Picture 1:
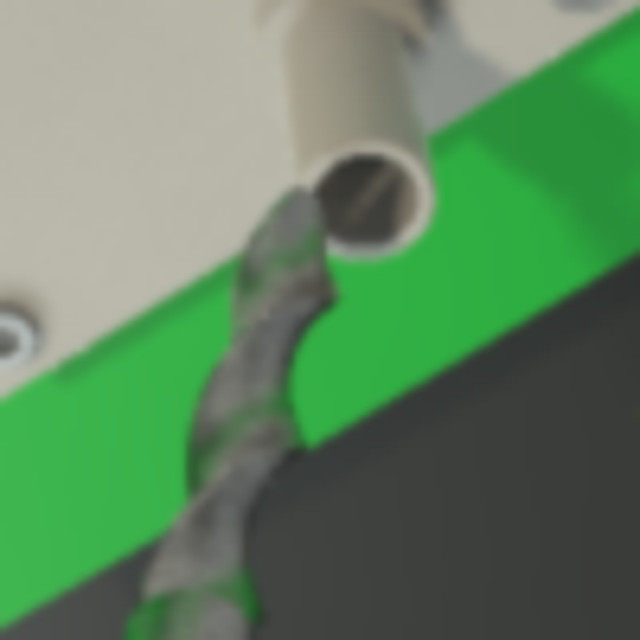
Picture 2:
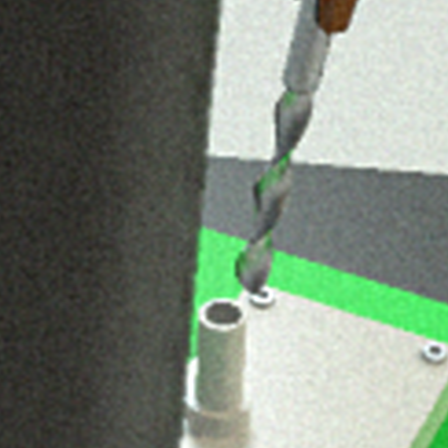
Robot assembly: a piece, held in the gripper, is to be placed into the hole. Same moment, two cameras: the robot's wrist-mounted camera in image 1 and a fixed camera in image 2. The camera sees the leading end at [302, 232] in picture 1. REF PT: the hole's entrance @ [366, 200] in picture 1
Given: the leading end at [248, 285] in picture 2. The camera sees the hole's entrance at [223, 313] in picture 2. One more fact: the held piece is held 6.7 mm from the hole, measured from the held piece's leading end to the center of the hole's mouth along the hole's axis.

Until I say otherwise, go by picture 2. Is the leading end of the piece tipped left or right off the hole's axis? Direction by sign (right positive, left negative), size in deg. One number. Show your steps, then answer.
Leading end at [248, 285]
50 mm back along its center line: [300, 81]
If it were straight, that would be at [259, 89]
The difference has a component of 41.3 px right
At about 5.15 px/mm, that's 41.3 / 5.15 = 8.0 mm
Its rear end leans asin(8.0 / 50) = 9° that way, so its leading end points left
=> -9
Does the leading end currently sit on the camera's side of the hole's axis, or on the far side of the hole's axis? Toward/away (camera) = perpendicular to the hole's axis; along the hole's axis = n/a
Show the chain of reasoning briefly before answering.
Picture 2: leading end at [248, 285], hole at [223, 313]
Picture 1: leading end at [302, 232], hole at [366, 200]
Let g be the gap along the axis, d the offset away from picture 2's camera, and s the offset to the right in picture 2
s ≈ 4.9 mm
In picture 2 it looks 6.2 mm out along the axis: 0.76 g + 0.65 d = 6.2
In picture 1 it looks -4.8 mm across the axis (right is positive): -0.67 d - 0.74 s = -4.8
Solving: g = 6.7 mm, d = 1.8 mm
=> far side
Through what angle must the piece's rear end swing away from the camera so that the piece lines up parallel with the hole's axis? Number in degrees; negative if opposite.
-5
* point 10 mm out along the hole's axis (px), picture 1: [376, 268]
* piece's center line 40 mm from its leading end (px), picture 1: [217, 549]
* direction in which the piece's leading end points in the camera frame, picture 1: [0.15, -0.42, 0.90]
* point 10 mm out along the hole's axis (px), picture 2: [224, 277]
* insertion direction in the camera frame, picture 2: [-0.03, 0.80, 0.60]
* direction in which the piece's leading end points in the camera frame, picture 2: [-0.19, 0.83, 0.52]
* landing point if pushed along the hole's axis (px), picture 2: [246, 309]
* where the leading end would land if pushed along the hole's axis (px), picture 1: [297, 187]
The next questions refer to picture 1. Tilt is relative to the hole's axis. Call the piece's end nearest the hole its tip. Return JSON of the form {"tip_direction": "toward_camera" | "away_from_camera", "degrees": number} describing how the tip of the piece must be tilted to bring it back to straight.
{"tip_direction": "toward_camera", "degrees": 2}
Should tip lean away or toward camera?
toward
